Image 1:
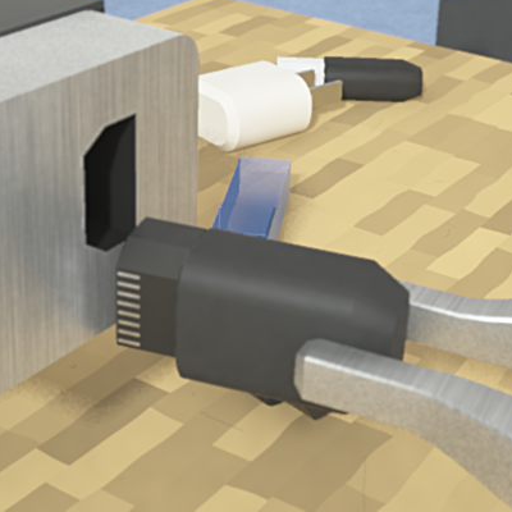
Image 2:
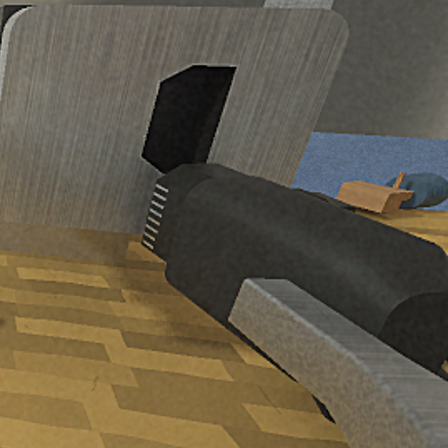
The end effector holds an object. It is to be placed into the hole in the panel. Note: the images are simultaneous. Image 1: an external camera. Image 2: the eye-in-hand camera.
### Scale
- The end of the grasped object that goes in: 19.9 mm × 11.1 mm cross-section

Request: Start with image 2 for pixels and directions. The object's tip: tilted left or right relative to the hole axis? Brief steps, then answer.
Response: Tip at (174, 211)
30 mm back along its center line: (312, 289)
If it were straight, that would be at (253, 281)
The difference has a component of 65.8 px right
At about 7.93 px/mm, that's 65.8 / 7.93 = 8.3 mm
Its back end leans asin(8.3 / 30) = 16° that way, so its tip points left
Final answer: left
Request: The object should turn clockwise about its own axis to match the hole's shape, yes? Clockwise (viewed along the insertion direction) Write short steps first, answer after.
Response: Across its tip, its midline runs from (162, 254) to (187, 163)
Matched to the hole, that would run from (160, 255) to (189, 163)
So it's rolled about 3° counterclockwise
Final answer: yes
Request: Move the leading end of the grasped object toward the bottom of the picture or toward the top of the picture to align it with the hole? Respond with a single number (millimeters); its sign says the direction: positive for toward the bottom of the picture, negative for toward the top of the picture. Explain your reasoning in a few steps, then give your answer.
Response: Tip at (174, 211), hole at (184, 122)
Gap along the axis ≈ 1.9 mm
Pushed straight in, it lands at (170, 207)
Its miss has a component of 88.3 px toward the bottom of the picture
Scale that way ≈ 5.07 px/mm
Offset = 88.3 / 5.07 = 17.4 mm
Final answer: -17.4
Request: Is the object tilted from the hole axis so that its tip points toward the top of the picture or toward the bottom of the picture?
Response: up
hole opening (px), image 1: (110, 187)
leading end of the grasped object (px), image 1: (130, 288)
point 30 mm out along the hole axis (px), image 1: (275, 243)
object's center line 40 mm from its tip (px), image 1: (378, 341)
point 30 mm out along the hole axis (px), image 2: (273, 161)
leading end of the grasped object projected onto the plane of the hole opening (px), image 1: (120, 284)
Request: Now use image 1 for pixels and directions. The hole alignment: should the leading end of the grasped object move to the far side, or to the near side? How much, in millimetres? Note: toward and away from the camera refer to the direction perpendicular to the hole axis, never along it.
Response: near side, 11.3 mm
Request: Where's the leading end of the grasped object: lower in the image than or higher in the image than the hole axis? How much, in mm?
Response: lower, 13.3 mm
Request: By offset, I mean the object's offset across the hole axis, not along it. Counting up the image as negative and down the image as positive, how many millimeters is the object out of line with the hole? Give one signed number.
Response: +13.3 mm
